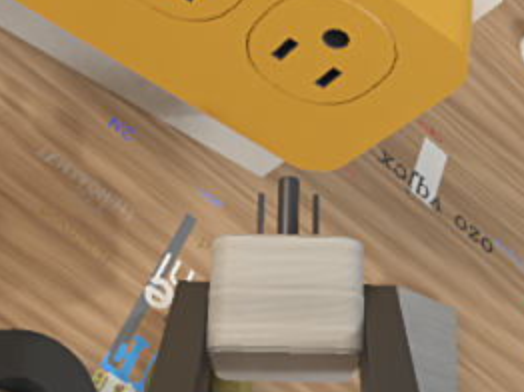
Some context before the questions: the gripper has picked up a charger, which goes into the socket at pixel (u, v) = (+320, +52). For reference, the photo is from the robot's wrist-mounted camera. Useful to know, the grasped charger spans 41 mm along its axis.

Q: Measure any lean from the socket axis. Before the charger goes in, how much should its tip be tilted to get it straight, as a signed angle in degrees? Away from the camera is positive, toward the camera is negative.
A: +11°
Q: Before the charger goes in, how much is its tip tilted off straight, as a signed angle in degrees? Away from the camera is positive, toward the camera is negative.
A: -11°
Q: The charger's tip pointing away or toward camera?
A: toward
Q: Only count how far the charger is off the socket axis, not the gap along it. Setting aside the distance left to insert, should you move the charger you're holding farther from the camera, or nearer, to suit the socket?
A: Nearer
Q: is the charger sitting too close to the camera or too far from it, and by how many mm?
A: too far from the camera, 21 mm
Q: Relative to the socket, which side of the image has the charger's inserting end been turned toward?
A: Left
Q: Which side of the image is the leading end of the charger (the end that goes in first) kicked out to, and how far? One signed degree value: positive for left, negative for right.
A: 11°
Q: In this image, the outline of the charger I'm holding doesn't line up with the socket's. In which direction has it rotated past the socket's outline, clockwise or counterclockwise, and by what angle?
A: Counterclockwise, 34°.
